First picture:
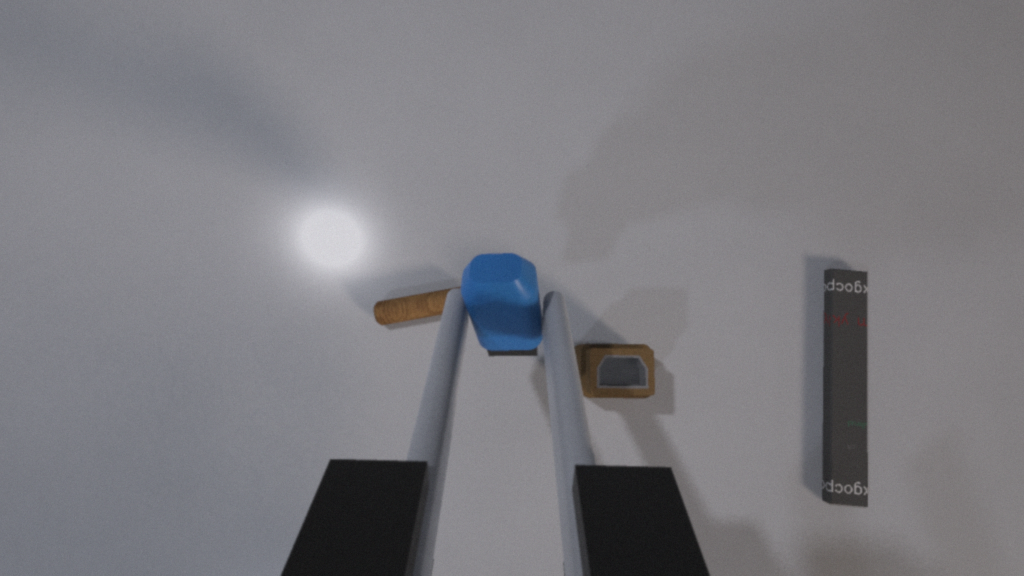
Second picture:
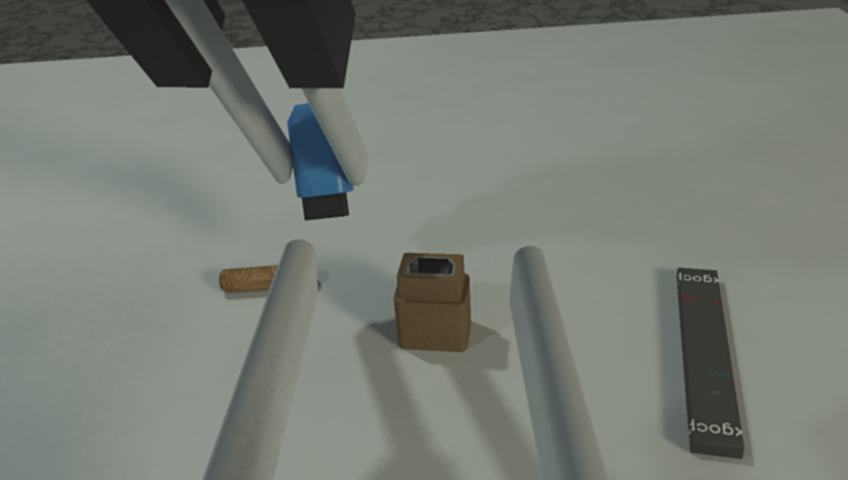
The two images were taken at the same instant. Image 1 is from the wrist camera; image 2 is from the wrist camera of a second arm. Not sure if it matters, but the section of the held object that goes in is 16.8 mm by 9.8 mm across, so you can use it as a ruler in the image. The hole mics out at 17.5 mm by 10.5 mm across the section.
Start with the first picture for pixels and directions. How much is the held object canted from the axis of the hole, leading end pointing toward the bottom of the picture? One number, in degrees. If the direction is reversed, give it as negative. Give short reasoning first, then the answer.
Leading end at (513, 343)
30 mm back along its center line: (502, 297)
If it were straight, that would be at (515, 341)
The difference has a component of 45.4 px toward the top of the picture
At about 3.38 px/mm, that's 45.4 / 3.38 = 13.4 mm
Its back end leans asin(13.4 / 30) = 27° that way, so its leading end points toward the bottom of the picture
Final answer: 27

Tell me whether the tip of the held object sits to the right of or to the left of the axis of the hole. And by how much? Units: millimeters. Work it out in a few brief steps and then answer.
Leading end at (513, 343), hole at (622, 371)
Gap along the axis ≈ 14.7 mm
Pushed straight in, it lands at (512, 344)
Its miss has a component of 109.1 px to the left
Scale that way ≈ 2.64 px/mm
Offset = 109.1 / 2.64 = 41.3 mm
Final answer: Left, 41.3 mm

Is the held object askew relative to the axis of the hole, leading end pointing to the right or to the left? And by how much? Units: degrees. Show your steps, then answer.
Leading end at (513, 343)
30 mm back along its center line: (502, 297)
If it were straight, that would be at (515, 341)
The difference has a component of 12.8 px to the left
At about 3.38 px/mm, that's 12.8 / 3.38 = 3.8 mm
Its back end leans asin(3.8 / 30) = 7° that way, so its leading end points to the right
Final answer: Right, 7 degrees

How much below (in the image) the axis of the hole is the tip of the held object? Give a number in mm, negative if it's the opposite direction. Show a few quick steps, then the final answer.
Leading end at (513, 343), hole at (622, 371)
Gap along the axis ≈ 14.7 mm
Pushed straight in, it lands at (512, 344)
Its miss has a component of 27.2 px toward the top of the picture
Scale that way ≈ 2.67 px/mm
Offset = 27.2 / 2.67 = 10.2 mm
Final answer: -10.2

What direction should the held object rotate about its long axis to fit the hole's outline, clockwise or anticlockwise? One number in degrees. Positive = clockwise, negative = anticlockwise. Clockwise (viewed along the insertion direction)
-1
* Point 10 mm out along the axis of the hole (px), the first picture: (628, 372)
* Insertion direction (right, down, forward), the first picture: [-0.01, 0.13, 0.99]
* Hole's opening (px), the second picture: (430, 265)
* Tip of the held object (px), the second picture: (328, 217)
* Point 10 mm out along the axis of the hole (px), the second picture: (429, 244)
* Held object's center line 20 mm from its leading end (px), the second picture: (322, 167)
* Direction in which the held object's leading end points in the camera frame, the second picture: [0.12, 0.99, 0.09]
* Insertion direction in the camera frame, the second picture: [0.06, 0.84, 0.54]
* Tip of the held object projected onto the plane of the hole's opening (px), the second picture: (333, 248)

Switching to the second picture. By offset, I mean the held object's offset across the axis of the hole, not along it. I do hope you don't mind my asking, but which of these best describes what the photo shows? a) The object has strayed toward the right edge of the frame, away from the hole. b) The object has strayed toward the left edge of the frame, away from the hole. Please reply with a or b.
b

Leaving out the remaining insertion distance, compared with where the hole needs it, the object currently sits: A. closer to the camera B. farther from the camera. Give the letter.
B

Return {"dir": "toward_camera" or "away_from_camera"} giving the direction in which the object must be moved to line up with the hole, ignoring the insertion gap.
{"dir": "toward_camera"}
